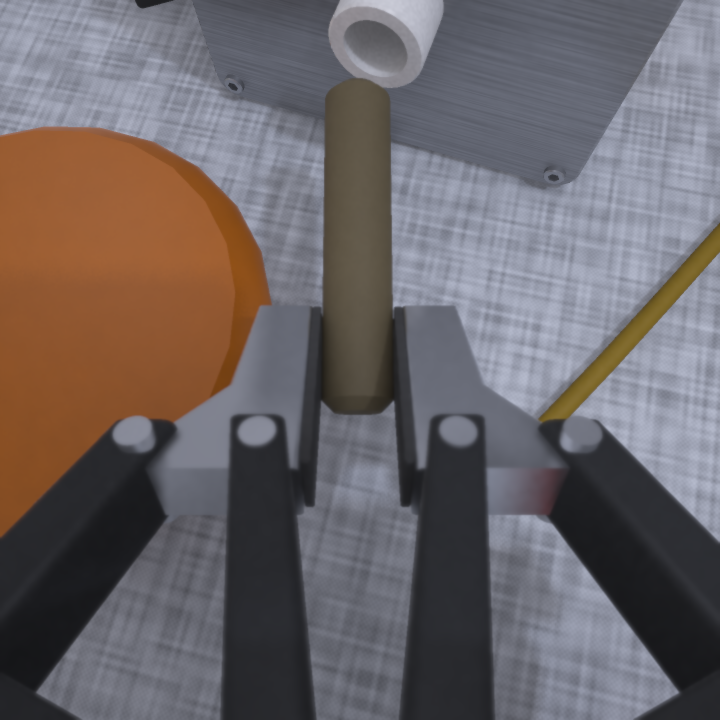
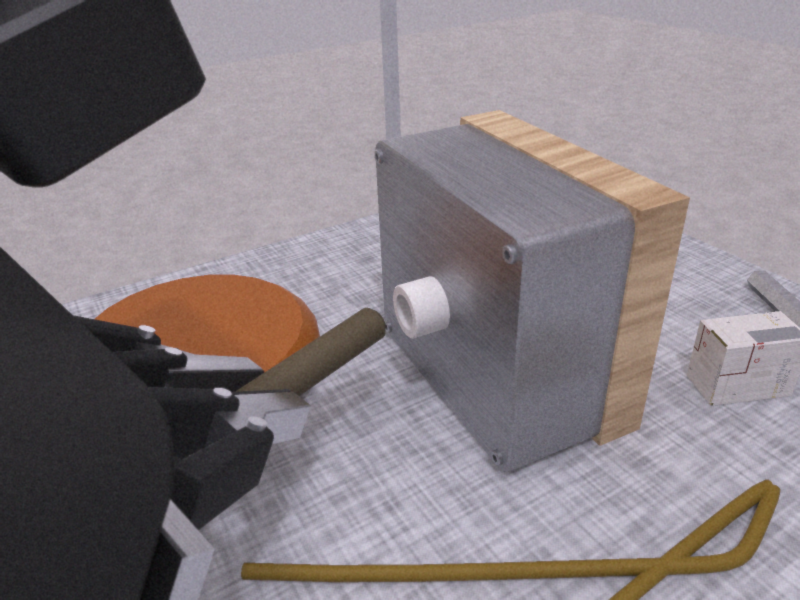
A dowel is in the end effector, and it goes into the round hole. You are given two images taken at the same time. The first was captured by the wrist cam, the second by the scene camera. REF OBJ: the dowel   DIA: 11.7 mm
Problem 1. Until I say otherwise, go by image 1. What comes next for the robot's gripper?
Tilt the dowel's tail end 19.9° to the left, pivoting on its tip. Then push it straight in.

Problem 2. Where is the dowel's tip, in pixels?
[357, 92]

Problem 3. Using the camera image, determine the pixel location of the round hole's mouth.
[375, 50]

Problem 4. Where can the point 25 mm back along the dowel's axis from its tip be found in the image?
[357, 222]

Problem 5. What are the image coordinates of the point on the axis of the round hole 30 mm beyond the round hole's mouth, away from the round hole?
[318, 185]

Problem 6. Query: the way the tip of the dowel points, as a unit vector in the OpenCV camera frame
[0.00, -0.98, 0.20]

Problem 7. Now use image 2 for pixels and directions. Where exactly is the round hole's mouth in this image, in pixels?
[404, 312]

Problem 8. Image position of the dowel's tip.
[377, 320]

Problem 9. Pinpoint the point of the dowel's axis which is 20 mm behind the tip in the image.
[331, 351]

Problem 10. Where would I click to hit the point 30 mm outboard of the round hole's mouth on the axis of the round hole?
[319, 337]

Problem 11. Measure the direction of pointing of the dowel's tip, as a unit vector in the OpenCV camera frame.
[0.70, -0.47, 0.53]

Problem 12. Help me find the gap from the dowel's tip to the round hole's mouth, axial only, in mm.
9.9

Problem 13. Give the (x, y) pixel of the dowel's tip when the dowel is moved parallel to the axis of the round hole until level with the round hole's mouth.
[404, 312]

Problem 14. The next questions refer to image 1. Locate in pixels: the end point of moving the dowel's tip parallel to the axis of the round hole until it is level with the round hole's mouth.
[375, 49]
